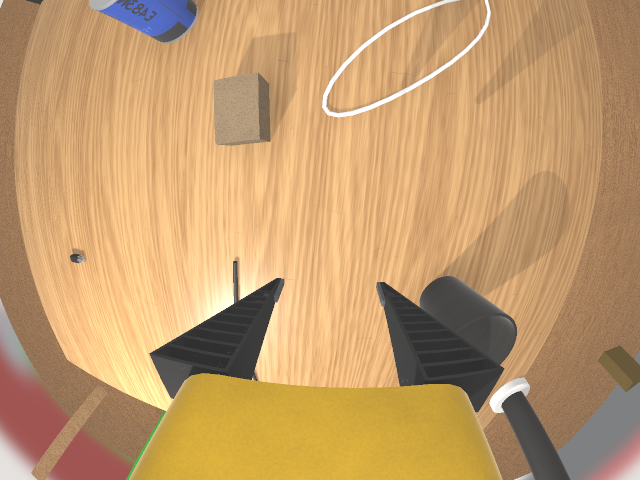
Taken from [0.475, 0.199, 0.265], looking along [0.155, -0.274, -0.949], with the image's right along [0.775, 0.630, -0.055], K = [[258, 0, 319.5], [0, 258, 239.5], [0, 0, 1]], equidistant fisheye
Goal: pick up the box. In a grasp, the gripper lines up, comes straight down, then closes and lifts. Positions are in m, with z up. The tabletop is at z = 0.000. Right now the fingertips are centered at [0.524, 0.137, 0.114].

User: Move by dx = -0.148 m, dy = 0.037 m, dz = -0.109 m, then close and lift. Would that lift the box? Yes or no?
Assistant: Yes

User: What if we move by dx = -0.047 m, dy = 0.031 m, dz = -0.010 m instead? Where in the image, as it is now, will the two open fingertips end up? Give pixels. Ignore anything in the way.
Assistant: [258, 198] and [353, 200]

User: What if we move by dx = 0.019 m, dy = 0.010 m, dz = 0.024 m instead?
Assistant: [312, 307] and [414, 308]
